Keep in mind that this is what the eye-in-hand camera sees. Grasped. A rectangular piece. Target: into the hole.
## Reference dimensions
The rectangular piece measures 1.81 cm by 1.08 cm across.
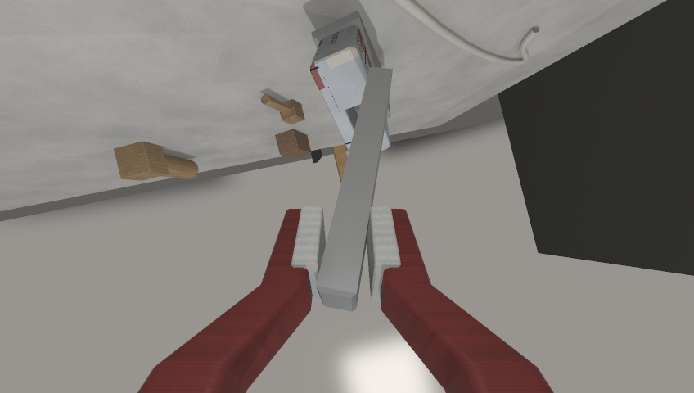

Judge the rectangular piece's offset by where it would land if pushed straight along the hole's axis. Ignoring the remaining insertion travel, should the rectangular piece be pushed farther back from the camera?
Yes.

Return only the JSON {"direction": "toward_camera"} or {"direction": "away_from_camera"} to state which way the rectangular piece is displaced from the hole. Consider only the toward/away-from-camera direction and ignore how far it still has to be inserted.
{"direction": "toward_camera"}

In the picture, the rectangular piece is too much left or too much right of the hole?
Too much right

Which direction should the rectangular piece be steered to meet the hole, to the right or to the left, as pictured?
It should be steered to the left.

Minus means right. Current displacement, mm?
-11.3 mm

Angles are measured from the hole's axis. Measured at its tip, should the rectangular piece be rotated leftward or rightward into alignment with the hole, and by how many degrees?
Leftward, 8.5°

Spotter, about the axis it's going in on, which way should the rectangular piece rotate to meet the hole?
Counterclockwise

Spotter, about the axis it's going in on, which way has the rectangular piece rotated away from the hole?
Clockwise

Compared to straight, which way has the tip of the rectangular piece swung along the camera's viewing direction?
Toward the camera

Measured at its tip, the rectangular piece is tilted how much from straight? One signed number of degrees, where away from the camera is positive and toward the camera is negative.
-9.9°
